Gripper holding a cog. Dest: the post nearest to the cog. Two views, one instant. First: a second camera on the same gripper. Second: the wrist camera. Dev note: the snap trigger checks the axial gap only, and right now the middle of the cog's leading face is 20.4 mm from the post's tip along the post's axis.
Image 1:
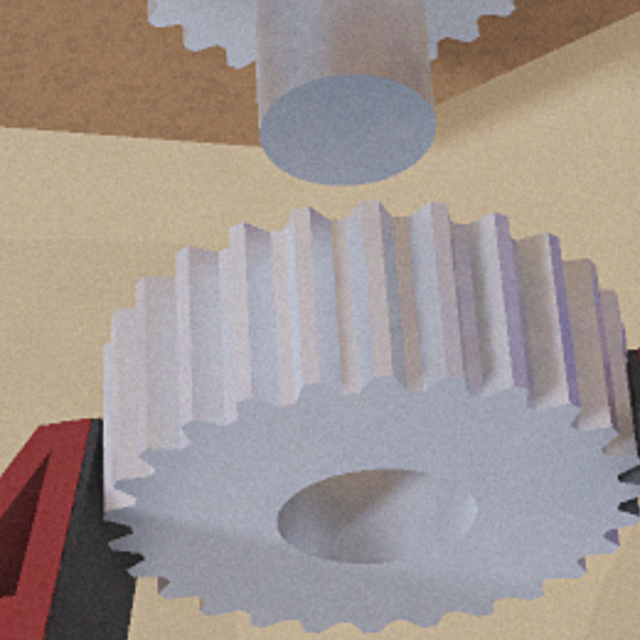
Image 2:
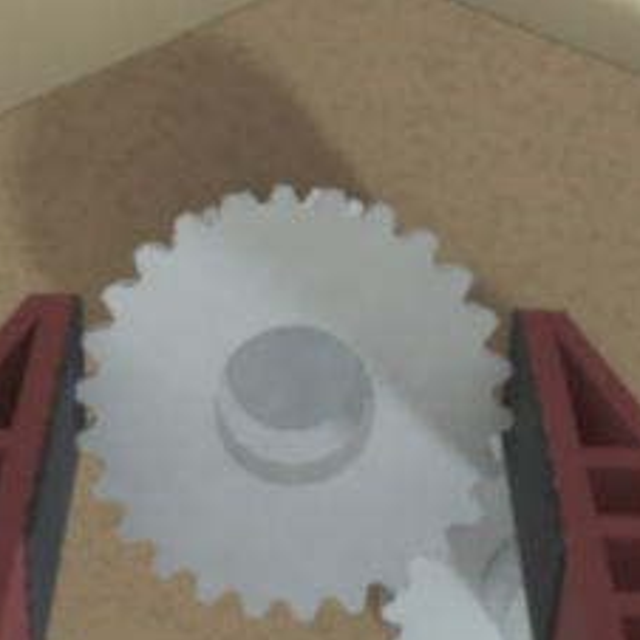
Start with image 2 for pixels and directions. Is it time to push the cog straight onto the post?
Yes. It's lined up and straight, so slide it straight on.
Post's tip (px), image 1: [348, 132]
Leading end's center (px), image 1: [364, 354]
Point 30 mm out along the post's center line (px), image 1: [373, 469]
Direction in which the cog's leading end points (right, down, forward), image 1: [-0.07, -0.87, 0.49]
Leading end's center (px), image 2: [292, 389]
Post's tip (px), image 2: [290, 367]
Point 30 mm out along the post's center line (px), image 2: [293, 402]
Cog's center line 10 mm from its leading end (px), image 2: [293, 401]
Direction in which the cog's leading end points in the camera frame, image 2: [-0.02, -0.09, 1.00]
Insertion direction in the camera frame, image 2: [-0.02, -0.10, 1.00]
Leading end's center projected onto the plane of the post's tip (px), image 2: [290, 367]
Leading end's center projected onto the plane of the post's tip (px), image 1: [348, 132]
